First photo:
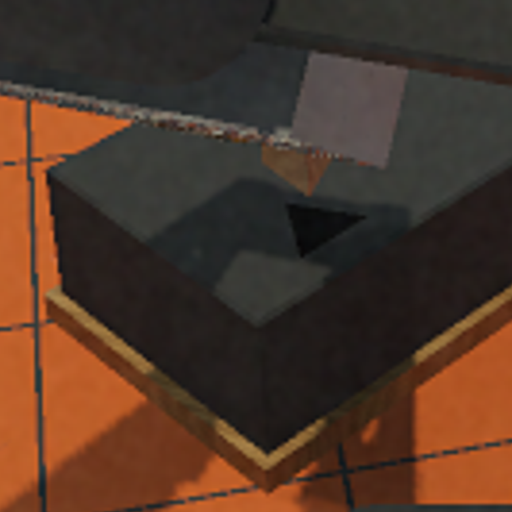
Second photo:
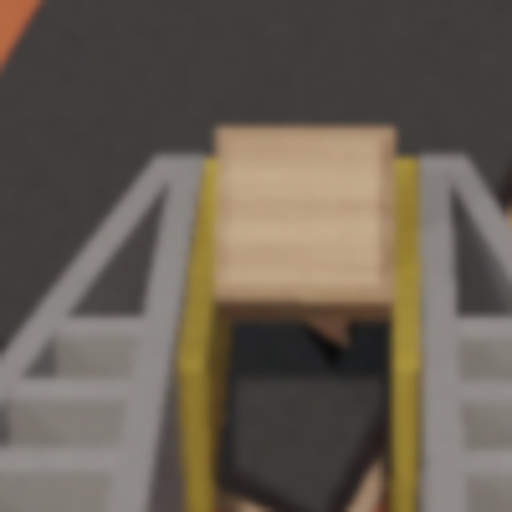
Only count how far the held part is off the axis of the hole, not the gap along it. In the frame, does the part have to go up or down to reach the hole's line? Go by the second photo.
It has to go up in the frame.
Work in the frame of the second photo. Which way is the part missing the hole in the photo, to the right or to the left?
It's missing it to the left.
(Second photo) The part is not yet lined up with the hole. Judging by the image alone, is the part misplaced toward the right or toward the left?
Toward the left
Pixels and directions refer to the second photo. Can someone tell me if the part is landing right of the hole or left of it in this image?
It's landing left of it.
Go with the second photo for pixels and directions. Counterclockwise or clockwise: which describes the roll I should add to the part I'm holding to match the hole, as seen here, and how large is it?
Clockwise, 28°.
